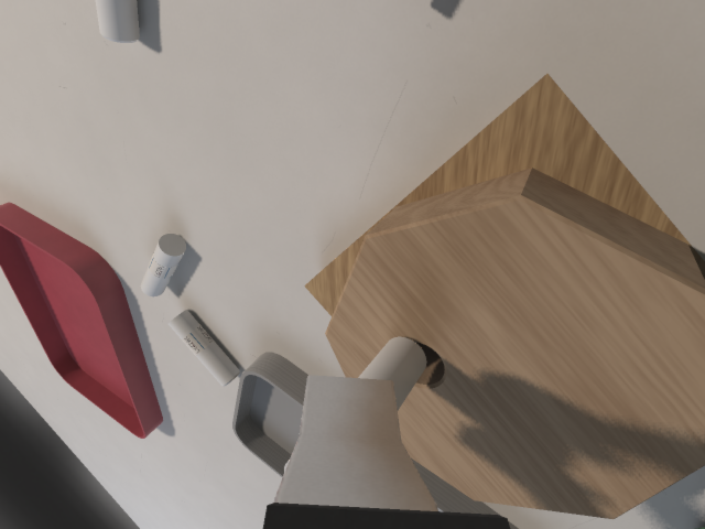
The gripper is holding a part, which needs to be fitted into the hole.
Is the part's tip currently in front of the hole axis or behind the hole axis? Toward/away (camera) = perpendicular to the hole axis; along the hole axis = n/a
in front
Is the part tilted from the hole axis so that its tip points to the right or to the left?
right
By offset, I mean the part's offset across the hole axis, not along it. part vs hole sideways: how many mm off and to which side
4.7 mm, left
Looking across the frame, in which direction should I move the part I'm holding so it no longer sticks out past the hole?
To the right.
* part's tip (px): (406, 354)
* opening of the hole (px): (418, 365)
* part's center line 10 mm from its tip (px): (393, 373)
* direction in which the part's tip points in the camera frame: [0.50, -0.38, 0.78]
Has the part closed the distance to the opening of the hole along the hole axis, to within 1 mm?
yes
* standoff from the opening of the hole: 0.7 mm
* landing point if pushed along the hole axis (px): (407, 353)
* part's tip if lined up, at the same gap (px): (417, 366)
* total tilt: 5 deg
